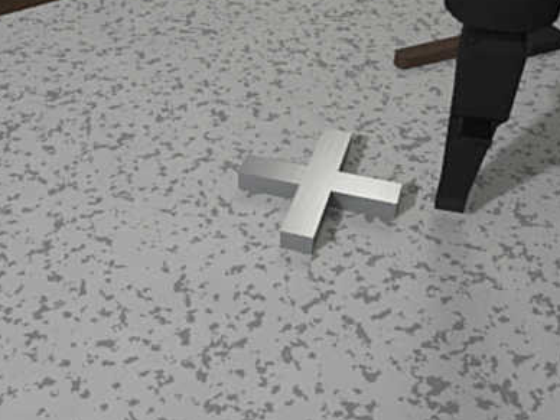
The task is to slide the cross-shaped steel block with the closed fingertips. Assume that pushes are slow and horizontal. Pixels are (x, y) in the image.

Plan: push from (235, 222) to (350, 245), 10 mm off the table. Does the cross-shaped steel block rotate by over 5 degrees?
Yes.
